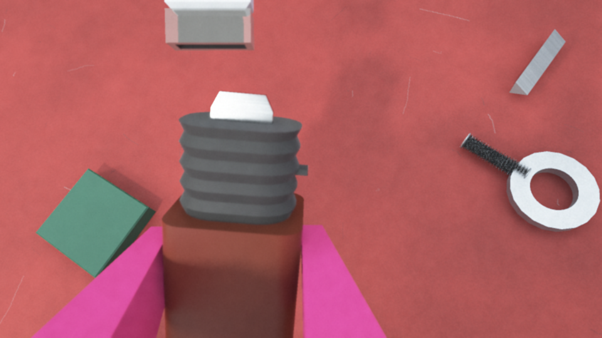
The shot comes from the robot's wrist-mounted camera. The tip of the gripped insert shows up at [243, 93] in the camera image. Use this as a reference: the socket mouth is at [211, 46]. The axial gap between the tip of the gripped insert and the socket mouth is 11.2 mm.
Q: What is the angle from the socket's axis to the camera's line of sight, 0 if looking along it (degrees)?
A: 76.2°
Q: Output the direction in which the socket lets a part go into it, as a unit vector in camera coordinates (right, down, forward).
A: [-0.01, -1.00, -0.06]
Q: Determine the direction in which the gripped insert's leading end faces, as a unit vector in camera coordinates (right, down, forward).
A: [0.08, -0.95, -0.30]
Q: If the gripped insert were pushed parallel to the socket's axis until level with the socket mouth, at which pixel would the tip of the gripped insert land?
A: [242, 44]
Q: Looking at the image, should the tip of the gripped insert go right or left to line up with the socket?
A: Left
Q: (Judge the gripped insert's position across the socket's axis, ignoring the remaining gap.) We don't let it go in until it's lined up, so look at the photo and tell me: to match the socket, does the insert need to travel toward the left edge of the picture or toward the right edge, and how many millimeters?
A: Toward the left edge, 7.1 mm
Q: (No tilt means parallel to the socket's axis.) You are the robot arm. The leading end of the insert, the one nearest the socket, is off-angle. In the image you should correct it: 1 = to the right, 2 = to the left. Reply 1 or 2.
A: 2
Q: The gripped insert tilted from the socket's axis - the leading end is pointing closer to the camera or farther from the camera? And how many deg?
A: Closer, 14.7°
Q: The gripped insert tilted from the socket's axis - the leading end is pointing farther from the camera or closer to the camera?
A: Closer
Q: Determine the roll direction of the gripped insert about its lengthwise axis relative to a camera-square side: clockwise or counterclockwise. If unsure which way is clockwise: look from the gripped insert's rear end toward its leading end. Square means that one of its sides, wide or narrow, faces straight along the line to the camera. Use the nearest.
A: Counterclockwise
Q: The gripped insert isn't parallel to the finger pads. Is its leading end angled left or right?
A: Right
